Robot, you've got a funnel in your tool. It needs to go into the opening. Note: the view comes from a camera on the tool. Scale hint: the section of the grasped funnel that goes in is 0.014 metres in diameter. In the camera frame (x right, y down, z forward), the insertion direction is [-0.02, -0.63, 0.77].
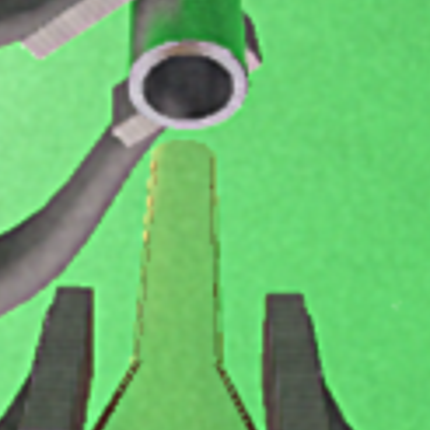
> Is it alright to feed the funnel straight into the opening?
Not yet. Tilt the funnel's tail end 3 degrees right and 9 degrees toward the camera, pivoting on its tip. Shift the funnel 2.0 mm toward the camera. Then slide it straight in.
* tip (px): (183, 157)
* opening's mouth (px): (188, 88)
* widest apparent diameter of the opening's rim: 93 px
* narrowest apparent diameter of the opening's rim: 67 px
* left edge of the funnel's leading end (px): (151, 157)
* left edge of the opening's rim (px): (141, 89)
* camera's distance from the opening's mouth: 19.2 cm
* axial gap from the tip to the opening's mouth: 15.3 mm
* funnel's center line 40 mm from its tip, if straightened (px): (188, 365)
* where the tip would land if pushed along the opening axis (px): (182, 96)
